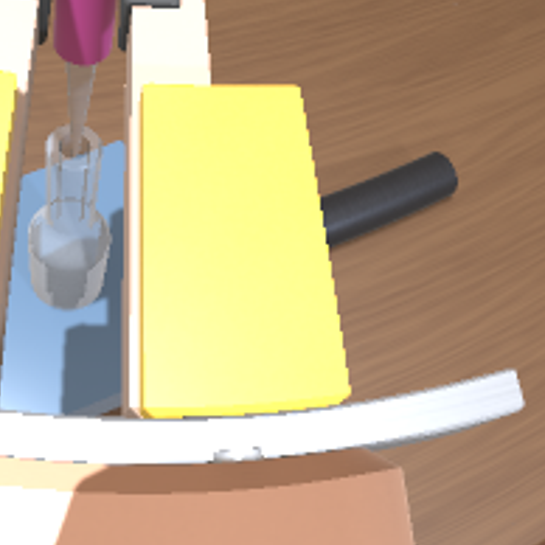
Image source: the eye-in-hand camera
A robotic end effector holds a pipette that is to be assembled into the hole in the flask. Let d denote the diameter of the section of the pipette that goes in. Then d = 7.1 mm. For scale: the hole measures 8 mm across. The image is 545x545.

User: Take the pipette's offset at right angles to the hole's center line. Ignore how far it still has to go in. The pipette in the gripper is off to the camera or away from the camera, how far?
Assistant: To the camera, 3.1 mm.
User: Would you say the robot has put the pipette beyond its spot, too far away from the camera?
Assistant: No
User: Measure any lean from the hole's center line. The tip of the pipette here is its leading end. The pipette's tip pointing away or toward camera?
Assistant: toward
